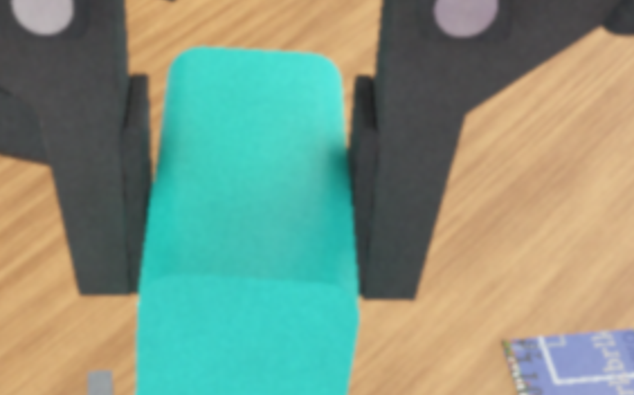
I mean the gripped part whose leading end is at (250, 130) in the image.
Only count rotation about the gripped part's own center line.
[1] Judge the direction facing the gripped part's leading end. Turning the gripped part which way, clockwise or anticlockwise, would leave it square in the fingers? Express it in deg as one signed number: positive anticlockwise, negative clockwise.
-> -3
